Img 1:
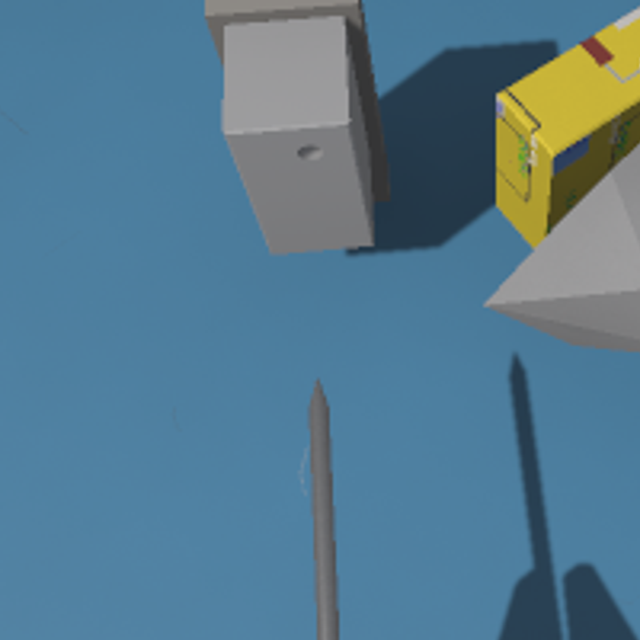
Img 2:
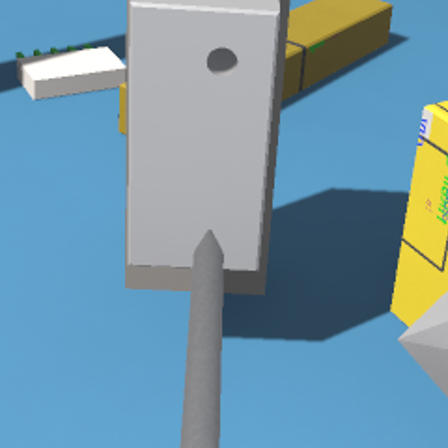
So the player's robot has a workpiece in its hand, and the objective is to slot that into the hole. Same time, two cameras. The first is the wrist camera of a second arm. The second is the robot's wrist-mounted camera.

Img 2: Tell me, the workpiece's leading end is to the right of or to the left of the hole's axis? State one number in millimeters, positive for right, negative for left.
0
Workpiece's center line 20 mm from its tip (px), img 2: [204, 345]
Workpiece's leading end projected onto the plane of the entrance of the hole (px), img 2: [219, 75]
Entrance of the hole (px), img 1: [310, 152]
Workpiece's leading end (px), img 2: [209, 231]
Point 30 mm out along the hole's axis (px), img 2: [216, 158]
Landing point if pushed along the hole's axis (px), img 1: [310, 159]
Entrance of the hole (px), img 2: [222, 62]
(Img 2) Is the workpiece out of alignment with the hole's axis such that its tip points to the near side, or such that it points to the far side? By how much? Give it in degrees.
0°
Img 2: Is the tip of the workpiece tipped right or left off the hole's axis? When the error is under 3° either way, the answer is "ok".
ok
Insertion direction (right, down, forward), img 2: [-0.03, -0.47, 0.88]
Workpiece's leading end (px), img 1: [317, 379]
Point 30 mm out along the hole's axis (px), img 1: [315, 303]
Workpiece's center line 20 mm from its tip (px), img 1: [322, 499]
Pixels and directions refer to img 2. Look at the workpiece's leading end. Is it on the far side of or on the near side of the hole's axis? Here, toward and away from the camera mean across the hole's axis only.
Far side
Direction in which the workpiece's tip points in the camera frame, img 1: [-0.11, -0.88, 0.46]
